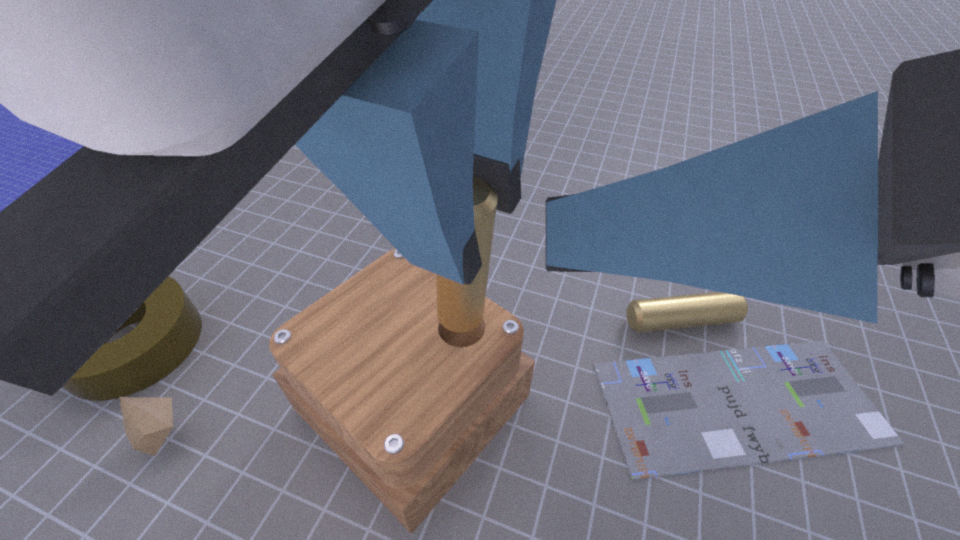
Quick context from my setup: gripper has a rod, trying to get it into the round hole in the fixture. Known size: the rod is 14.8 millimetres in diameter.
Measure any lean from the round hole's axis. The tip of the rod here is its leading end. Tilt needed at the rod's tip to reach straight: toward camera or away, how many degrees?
Toward, 4.8°
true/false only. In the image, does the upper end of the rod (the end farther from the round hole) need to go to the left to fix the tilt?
true
